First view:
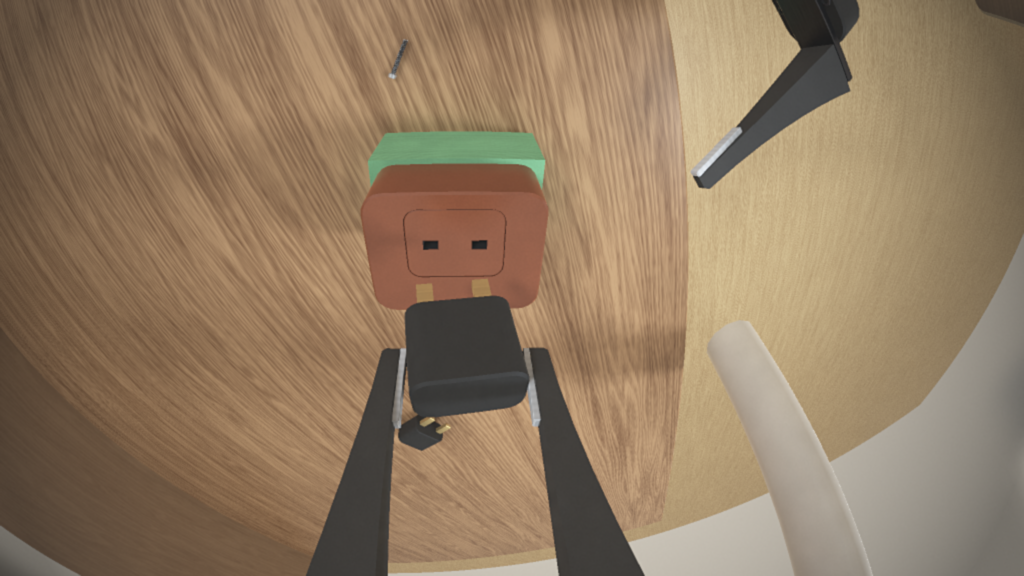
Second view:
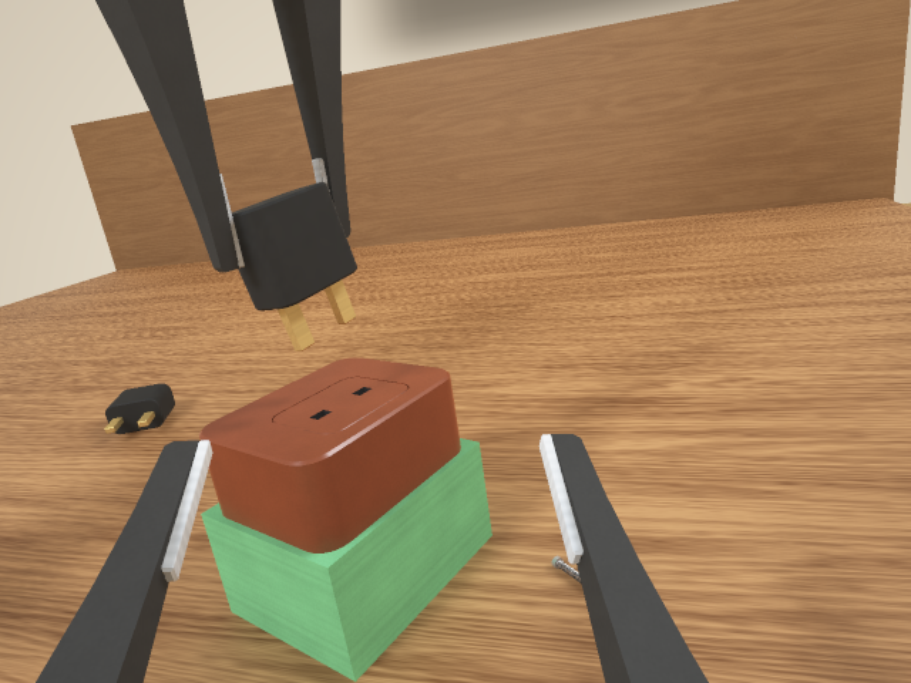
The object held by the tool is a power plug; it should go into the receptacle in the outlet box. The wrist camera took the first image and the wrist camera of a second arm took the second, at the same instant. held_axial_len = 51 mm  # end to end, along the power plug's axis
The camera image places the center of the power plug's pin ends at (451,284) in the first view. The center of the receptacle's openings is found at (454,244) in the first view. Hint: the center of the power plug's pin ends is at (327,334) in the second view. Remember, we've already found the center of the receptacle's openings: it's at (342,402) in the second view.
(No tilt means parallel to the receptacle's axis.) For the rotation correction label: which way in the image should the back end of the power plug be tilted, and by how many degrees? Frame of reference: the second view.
Right, 10°
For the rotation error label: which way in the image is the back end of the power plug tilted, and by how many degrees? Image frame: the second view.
Left, 10°
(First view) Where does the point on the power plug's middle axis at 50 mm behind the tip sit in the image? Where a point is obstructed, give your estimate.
(470,395)
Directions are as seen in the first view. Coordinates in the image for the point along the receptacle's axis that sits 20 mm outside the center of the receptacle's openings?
(453,271)
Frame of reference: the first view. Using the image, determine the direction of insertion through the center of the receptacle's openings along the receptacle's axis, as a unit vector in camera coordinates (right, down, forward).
[-0.09, -0.63, 0.77]
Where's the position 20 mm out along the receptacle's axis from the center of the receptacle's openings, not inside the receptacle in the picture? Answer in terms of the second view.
(331,353)
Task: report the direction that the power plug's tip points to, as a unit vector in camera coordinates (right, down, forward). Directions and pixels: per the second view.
[0.30, 0.89, 0.34]
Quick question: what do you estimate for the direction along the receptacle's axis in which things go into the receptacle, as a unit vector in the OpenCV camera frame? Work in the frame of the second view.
[0.14, 0.94, 0.31]
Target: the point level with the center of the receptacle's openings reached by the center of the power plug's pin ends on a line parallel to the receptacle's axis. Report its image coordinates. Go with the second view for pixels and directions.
(341,401)
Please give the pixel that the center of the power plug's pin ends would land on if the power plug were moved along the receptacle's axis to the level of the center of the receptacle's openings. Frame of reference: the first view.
(453,246)
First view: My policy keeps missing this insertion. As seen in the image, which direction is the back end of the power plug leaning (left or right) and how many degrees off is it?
Right, 8 degrees
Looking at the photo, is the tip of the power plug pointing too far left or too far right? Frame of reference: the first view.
It's pointing too far left.
